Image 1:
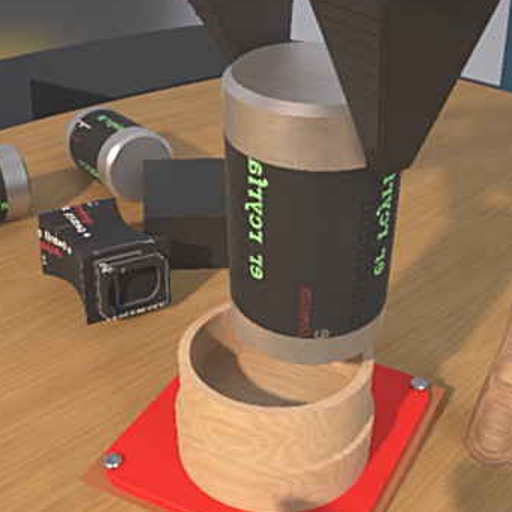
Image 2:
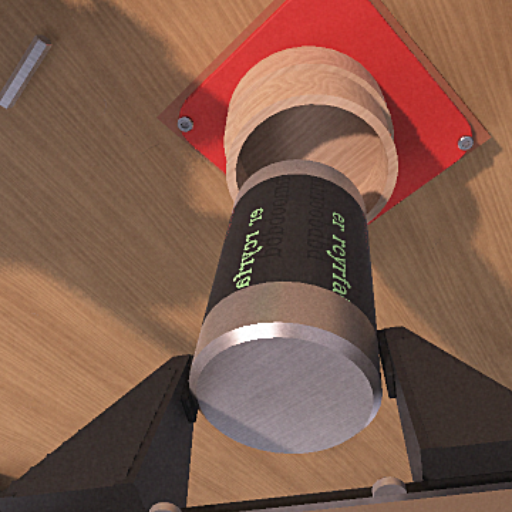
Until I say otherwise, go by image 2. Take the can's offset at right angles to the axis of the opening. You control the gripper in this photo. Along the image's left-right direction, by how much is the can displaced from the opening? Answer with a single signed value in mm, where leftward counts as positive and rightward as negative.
+5 mm

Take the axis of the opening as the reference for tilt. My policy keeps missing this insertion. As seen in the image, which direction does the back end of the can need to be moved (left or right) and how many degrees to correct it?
Right, 4.6 degrees

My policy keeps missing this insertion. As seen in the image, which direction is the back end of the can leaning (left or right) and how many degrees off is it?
Left, 4.6 degrees

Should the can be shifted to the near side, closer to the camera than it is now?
Yes

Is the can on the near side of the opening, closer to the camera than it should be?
No

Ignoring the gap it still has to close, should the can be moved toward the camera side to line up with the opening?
Yes

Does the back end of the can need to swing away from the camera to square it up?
Yes

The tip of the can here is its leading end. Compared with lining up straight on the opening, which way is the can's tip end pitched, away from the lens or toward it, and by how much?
Away from the lens, 2.2°

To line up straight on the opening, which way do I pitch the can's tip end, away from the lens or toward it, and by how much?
Toward the lens, 2.2°
